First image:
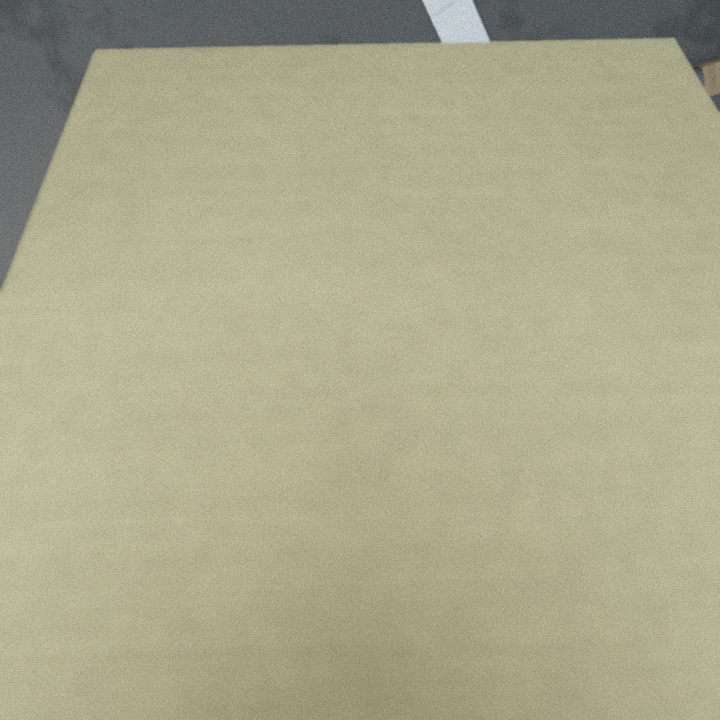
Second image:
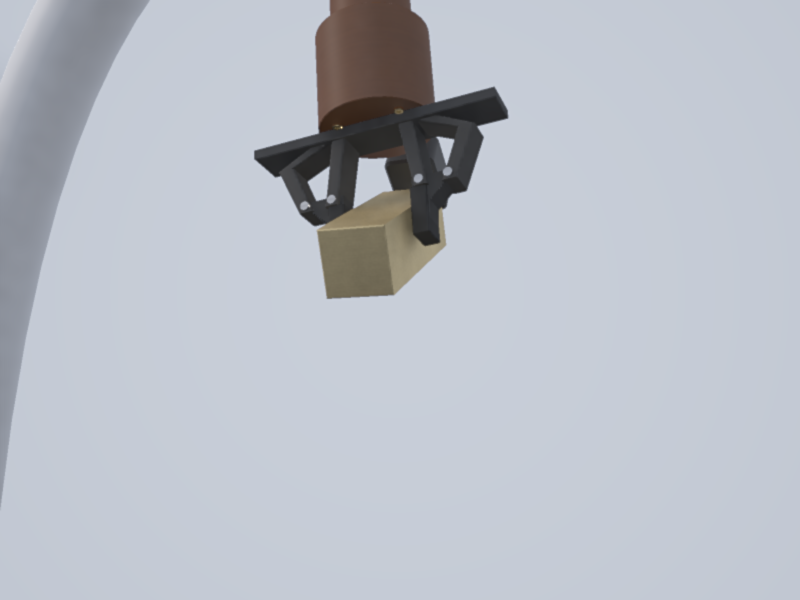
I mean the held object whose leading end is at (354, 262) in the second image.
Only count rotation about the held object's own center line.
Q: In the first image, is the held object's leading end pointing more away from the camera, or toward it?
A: away
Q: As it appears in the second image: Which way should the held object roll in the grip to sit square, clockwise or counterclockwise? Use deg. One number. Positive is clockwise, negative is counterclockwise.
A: -8
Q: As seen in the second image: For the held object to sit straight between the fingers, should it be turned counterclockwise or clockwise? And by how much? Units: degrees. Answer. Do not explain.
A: counterclockwise, 8 degrees
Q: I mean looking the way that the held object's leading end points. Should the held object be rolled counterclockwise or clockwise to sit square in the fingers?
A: clockwise
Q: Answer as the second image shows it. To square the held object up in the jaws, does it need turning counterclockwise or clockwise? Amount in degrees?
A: counterclockwise, 8 degrees
